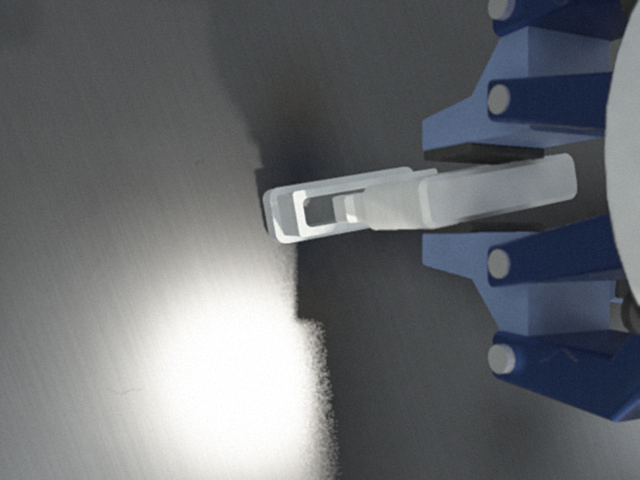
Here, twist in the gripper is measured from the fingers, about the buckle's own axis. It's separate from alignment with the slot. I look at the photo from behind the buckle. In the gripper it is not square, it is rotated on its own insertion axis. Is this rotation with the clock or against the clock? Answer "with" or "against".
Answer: against
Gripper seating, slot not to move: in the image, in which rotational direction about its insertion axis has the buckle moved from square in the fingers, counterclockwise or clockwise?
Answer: Counterclockwise
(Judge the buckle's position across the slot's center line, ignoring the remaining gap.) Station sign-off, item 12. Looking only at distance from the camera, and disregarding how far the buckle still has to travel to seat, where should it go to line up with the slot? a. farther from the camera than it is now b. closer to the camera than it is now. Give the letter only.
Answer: b
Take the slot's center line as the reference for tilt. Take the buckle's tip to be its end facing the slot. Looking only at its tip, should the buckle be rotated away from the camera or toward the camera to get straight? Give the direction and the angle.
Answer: Away from the camera, 12°
